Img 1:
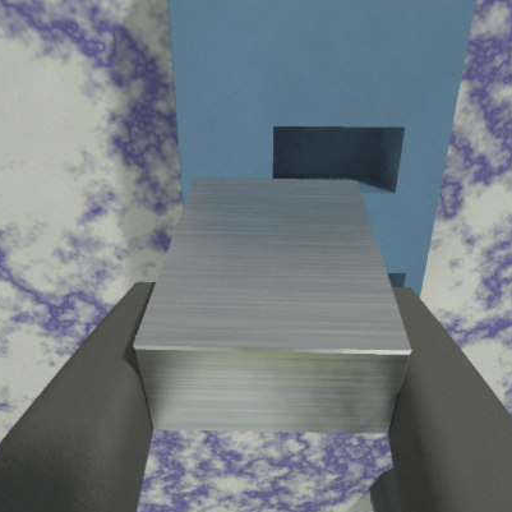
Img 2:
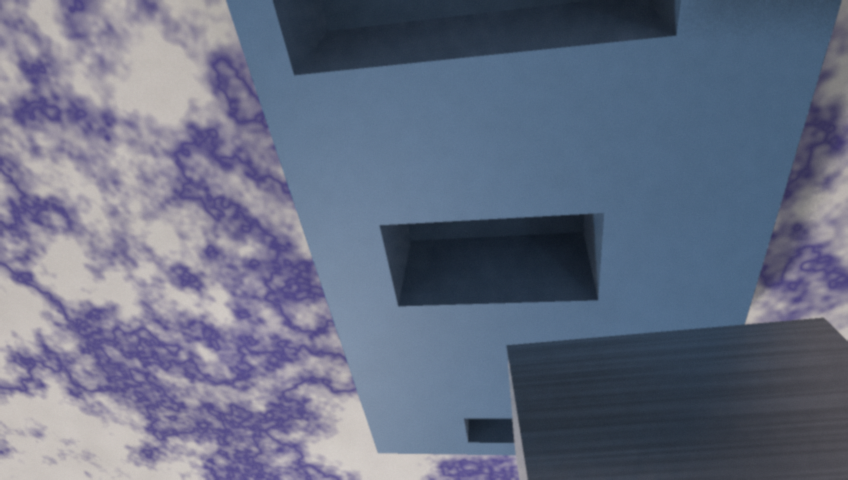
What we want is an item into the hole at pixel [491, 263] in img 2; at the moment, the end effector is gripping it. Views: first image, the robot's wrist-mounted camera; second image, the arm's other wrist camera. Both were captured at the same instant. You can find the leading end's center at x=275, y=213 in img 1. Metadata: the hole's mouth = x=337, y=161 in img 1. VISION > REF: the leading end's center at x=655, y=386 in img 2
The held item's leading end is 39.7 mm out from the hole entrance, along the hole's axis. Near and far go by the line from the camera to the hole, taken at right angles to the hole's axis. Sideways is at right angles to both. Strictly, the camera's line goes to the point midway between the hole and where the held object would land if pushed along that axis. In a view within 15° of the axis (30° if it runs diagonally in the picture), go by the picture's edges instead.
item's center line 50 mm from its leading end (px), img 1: x=273, y=328
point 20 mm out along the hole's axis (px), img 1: x=349, y=175
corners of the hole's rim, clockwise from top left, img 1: x=273, y=126, x=405, y=127, x=395, y=193, x=272, y=194
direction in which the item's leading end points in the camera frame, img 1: [0.01, -0.58, 0.82]
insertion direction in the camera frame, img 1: [-0.09, -0.44, 0.89]
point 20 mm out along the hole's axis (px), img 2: x=491, y=326
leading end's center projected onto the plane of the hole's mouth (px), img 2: x=613, y=238
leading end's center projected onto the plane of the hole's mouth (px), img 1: x=266, y=176
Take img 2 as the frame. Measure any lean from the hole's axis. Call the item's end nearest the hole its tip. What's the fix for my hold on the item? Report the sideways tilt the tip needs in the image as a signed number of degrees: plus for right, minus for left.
6°
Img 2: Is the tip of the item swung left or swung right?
It's swung left.
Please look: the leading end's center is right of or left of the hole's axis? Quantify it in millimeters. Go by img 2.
right, 27.2 mm
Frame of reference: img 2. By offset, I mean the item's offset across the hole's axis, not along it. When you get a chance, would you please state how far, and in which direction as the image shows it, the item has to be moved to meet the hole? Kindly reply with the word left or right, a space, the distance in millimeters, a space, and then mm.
left 27.2 mm
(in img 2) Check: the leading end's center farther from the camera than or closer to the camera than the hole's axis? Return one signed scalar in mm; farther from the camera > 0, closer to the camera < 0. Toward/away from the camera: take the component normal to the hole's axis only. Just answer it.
-3.2
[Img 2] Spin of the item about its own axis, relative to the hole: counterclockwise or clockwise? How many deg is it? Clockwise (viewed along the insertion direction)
0°
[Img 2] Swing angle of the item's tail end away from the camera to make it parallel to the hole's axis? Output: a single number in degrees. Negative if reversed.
8
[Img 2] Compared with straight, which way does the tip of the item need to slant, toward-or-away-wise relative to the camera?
Toward the camera
